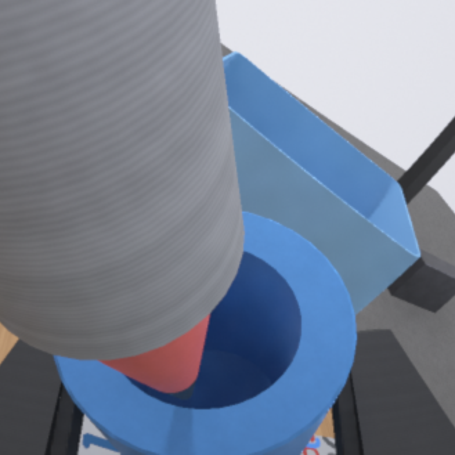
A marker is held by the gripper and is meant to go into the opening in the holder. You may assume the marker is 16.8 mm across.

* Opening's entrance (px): [202, 320]
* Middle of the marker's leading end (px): [184, 392]
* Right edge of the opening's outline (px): [299, 306]
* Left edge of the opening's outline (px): [104, 327]
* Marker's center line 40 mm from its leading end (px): [61, 134]
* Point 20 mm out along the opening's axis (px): [194, 225]
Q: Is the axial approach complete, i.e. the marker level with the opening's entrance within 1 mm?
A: Yes
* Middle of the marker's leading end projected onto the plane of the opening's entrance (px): [184, 394]
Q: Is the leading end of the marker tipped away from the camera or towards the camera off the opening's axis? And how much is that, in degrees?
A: Towards, 1°
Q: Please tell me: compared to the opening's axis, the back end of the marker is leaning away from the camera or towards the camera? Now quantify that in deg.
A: Away, 1°
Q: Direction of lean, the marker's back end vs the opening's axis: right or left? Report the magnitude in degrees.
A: Left, 5°
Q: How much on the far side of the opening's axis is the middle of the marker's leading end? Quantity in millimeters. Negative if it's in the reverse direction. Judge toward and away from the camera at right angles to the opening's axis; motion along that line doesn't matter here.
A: -9.0
